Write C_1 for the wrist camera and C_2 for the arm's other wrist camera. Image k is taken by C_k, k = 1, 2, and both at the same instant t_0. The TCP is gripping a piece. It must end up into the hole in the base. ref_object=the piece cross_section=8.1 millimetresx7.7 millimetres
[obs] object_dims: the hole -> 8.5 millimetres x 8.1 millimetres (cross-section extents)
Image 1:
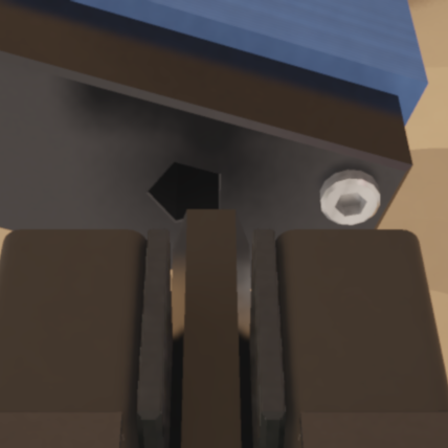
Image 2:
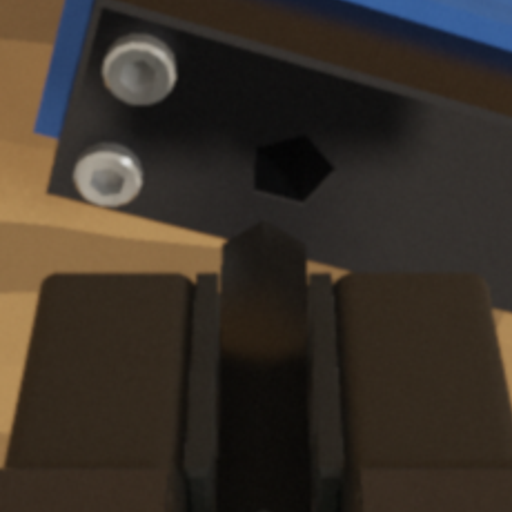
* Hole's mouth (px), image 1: (187, 193)
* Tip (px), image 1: (211, 234)
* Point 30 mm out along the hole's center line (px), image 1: (182, 390)
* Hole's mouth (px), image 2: (290, 170)
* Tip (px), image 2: (263, 254)
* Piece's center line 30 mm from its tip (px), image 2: (263, 496)
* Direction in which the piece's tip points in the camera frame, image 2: [0.00, -0.68, 0.73]
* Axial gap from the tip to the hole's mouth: 10.3 mm
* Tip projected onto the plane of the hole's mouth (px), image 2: (263, 190)
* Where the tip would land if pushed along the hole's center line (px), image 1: (211, 175)

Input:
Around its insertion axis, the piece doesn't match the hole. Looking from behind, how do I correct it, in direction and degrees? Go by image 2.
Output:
Clockwise by 18°

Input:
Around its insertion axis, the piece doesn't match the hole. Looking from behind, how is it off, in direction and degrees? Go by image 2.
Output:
Counter-clockwise by 18°

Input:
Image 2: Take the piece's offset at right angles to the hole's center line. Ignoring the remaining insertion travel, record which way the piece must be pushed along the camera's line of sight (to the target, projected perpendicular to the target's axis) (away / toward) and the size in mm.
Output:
Toward, 2.5 mm

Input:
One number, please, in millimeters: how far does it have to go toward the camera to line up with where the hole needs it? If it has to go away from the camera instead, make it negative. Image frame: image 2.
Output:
+2.5 mm

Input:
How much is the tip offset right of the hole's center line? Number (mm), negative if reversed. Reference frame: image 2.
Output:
-2.8

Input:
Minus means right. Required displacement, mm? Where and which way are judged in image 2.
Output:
-2.8 mm

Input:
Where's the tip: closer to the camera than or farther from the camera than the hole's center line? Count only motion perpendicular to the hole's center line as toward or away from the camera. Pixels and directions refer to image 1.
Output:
Closer
